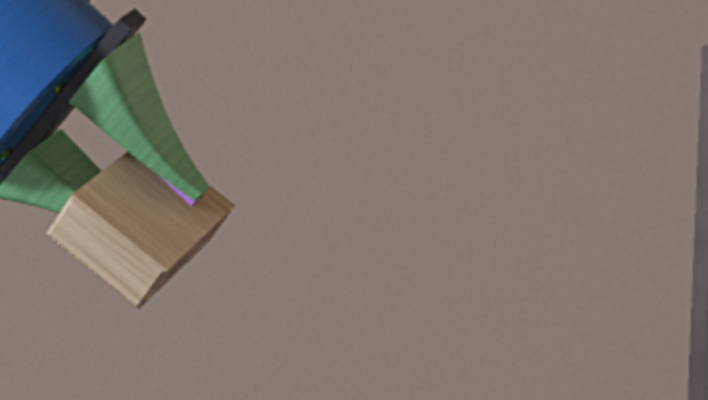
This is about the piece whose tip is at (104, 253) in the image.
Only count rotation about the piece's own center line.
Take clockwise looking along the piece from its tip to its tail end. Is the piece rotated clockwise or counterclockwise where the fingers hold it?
counterclockwise
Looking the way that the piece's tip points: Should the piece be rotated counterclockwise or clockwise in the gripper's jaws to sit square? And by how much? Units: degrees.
counterclockwise, 6°
